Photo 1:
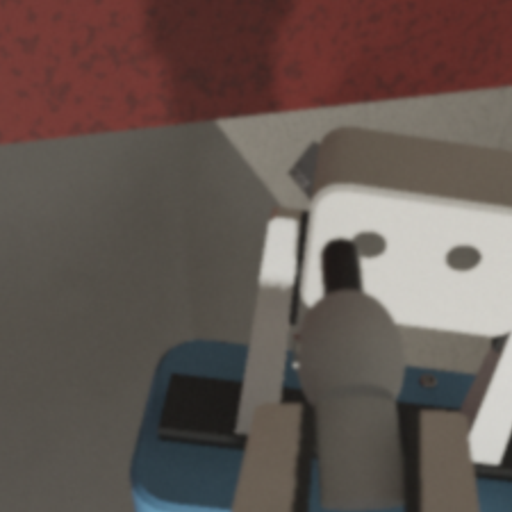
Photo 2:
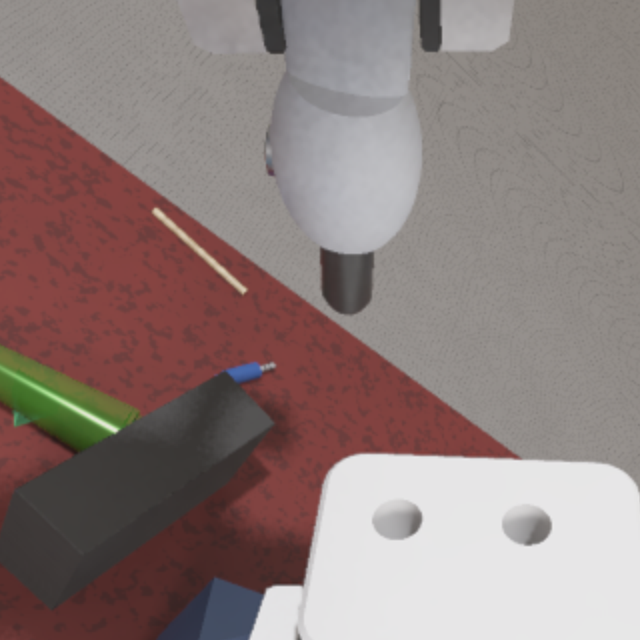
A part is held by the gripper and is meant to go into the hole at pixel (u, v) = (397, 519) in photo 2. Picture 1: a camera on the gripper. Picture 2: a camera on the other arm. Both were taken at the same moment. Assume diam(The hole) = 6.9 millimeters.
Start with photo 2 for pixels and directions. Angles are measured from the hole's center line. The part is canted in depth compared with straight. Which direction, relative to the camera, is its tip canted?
Away from the camera
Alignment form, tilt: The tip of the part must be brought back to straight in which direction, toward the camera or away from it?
The tip must be brought back 8° toward the camera.
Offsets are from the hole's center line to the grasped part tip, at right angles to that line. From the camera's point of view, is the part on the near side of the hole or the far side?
The far side.
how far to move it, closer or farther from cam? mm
closer, 19 mm
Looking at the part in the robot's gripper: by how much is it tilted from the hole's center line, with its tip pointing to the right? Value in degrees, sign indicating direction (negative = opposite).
-7
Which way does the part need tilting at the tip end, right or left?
Right
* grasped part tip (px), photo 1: (339, 247)
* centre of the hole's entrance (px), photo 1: (368, 245)
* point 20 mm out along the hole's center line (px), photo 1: (363, 327)
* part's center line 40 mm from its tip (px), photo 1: (364, 500)
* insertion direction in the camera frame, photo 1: [0.05, -0.80, 0.60]
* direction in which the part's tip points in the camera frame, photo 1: [-0.09, -0.87, 0.49]
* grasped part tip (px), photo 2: (347, 300)
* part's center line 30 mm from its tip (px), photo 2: (348, 34)
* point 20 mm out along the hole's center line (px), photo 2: (383, 415)
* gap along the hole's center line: 21 mm
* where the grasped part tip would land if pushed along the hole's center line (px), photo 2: (366, 419)
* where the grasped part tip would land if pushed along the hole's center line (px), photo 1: (347, 158)
